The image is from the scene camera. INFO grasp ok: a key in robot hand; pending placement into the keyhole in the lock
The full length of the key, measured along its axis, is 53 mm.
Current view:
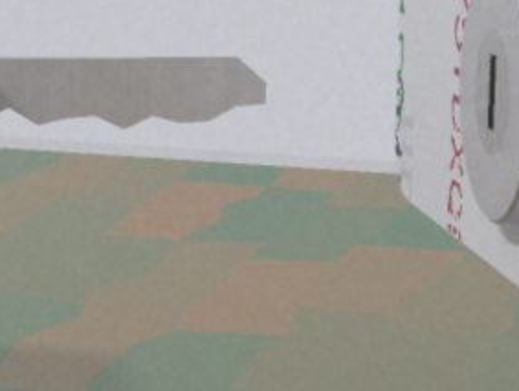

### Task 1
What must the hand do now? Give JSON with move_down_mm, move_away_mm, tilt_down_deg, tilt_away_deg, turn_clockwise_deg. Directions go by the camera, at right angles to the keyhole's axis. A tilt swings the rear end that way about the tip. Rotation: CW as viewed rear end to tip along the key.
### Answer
{"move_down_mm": 0.1, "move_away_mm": -0.1, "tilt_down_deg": 0, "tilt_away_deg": 0, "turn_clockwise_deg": 0}
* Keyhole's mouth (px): (492, 92)
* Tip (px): (264, 91)
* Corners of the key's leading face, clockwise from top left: (263, 79), (266, 82), (266, 104), (262, 101)
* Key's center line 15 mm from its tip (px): (117, 92)
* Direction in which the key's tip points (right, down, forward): [0.97, -0.01, 0.26]
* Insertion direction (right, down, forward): [0.96, 0.00, 0.26]
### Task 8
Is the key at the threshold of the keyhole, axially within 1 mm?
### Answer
No
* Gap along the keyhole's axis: 24.2 mm
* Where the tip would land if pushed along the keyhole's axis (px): (492, 91)
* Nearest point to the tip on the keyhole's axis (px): (264, 92)
